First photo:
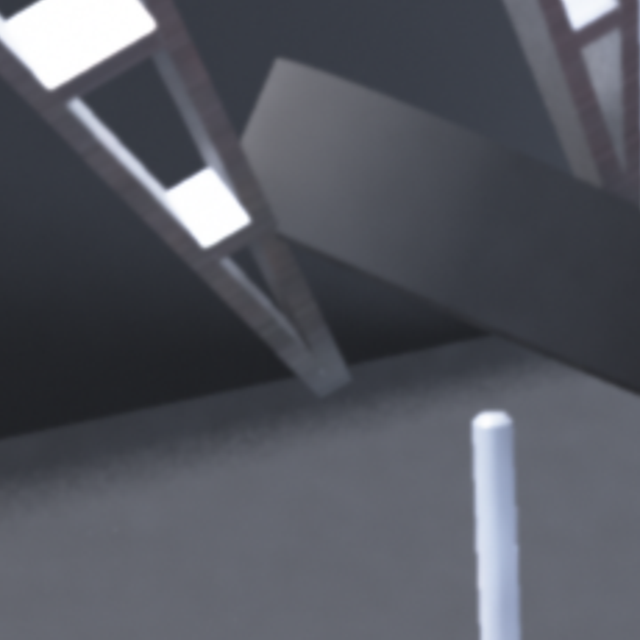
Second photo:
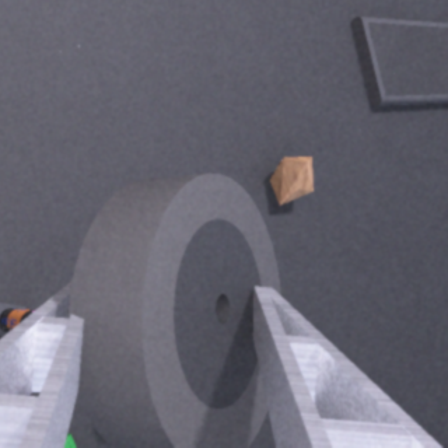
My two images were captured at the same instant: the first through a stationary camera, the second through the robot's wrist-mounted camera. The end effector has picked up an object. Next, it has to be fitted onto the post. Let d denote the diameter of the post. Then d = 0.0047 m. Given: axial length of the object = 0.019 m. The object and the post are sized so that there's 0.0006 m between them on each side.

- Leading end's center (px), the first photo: [429, 303]
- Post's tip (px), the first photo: [492, 414]
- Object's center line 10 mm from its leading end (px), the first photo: [463, 227]
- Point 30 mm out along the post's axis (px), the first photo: [483, 166]
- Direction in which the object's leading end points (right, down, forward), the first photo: [-0.40, 0.91, 0.14]
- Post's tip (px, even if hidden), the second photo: [147, 335]
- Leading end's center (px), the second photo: [152, 305]
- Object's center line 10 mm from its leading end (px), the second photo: [187, 307]
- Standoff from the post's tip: 13 mm
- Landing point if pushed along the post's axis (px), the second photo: [129, 305]
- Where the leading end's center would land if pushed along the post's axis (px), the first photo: [434, 409]
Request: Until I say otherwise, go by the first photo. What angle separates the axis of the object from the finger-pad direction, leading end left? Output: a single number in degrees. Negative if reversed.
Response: 53
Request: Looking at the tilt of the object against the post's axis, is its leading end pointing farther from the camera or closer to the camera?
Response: Closer
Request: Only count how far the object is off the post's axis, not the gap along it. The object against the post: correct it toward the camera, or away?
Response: toward the camera
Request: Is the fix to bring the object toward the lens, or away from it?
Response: Toward the lens, 5 mm.
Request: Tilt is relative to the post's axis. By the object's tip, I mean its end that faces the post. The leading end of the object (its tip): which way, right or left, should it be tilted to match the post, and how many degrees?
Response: Right, 27°
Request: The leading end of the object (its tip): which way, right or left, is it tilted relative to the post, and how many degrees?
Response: Left, 27°
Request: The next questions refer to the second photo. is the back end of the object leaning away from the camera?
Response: yes
